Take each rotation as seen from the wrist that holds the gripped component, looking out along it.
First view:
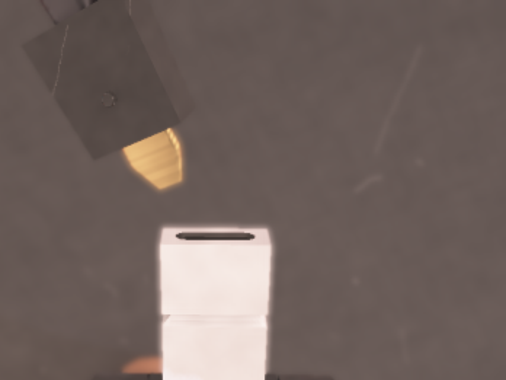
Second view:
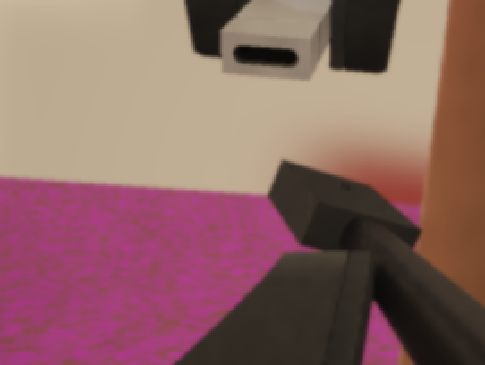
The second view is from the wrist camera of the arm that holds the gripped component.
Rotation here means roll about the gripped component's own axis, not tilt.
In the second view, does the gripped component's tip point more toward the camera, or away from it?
away

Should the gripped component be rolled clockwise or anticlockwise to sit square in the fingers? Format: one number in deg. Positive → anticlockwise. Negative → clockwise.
27.6

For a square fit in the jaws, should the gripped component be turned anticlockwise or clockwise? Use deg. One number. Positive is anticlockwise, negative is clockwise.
27.6
